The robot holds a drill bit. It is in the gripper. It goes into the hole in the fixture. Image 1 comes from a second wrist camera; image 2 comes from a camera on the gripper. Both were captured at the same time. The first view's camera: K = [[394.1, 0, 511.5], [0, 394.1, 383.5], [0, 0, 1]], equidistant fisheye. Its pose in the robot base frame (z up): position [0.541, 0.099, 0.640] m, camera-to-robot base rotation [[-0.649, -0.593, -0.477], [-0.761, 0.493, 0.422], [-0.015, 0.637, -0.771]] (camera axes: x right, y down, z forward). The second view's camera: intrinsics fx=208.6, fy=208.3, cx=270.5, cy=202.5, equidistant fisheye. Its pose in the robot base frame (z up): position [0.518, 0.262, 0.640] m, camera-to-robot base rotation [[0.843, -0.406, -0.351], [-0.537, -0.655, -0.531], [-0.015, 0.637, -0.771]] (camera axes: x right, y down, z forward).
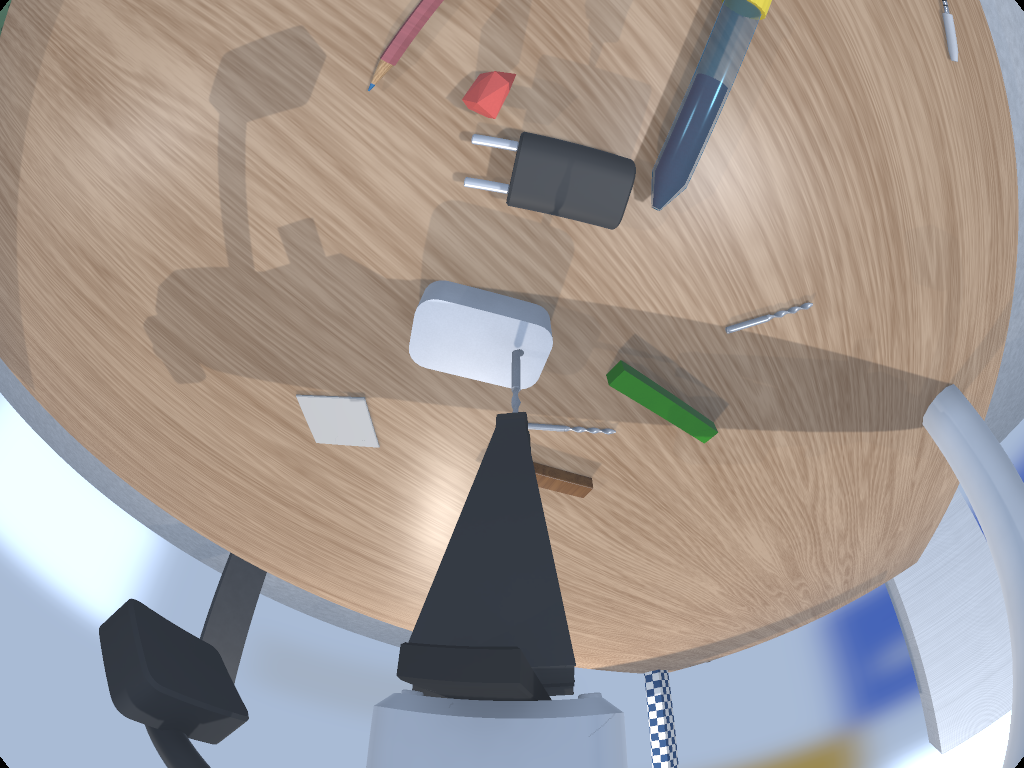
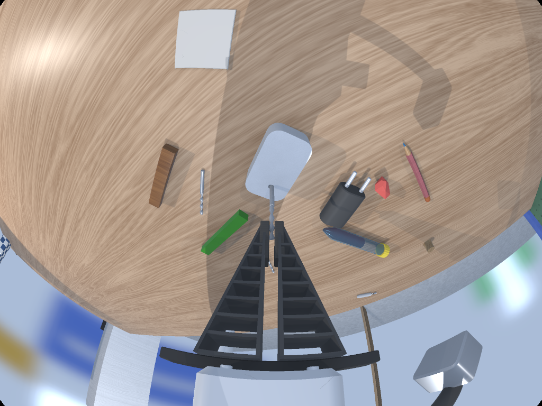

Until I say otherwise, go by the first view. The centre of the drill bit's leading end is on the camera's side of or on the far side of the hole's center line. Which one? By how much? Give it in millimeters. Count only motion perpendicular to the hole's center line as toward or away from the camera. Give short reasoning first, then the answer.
The first view: leading end at (516, 353), hole at (519, 352)
The second view: leading end at (271, 186), hole at (270, 186)
Let g be the gap along the axis, d the offset away from the first view's camera, and s the offset to the right in the first view
s ≈ -1.7 mm
In the first view it looks 0.1 mm out along the axis: 0.57 g + 0.82 d + 0.01 s = 0.1
In the second view it looks 1.3 mm across the axis (right is positive): -0.99 d - 0.11 s = 1.3
Solving: g = 1.8 mm, d = -1.1 mm
Answer: 1.1 mm to the camera's side

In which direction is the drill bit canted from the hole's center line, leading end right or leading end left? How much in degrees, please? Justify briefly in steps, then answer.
Leading end at (516, 353)
30 mm back along its center line: (516, 393)
If it were straight, that would be at (515, 393)
The difference has a component of 0.5 px right
At about 2.36 px/mm, that's 0.5 / 2.36 = 0.2 mm
Its rear end leans asin(0.2 / 30) = 0° that way
Answer: 0°

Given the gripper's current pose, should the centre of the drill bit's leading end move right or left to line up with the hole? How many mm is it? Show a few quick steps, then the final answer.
Leading end at (516, 353), hole at (519, 352)
Gap along the axis ≈ 1.8 mm
Pushed straight in, it lands at (516, 350)
Its miss has a component of 3.5 px left
Scale that way ≈ 2.05 px/mm
Offset = 3.5 / 2.05 = 1.7 mm
Answer: 1.7 mm right
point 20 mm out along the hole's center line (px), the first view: (519, 378)
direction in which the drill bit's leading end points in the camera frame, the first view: [0.01, -0.63, 0.78]
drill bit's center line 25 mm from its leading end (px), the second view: (271, 204)
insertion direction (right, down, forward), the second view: [0.01, -0.64, 0.77]
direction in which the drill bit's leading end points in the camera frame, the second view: [0.00, -0.64, 0.77]
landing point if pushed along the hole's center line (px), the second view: (271, 185)

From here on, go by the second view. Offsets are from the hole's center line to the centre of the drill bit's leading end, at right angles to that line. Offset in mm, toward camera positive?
1.6 mm

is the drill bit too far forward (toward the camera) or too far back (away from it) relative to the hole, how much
too far forward, 1.6 mm
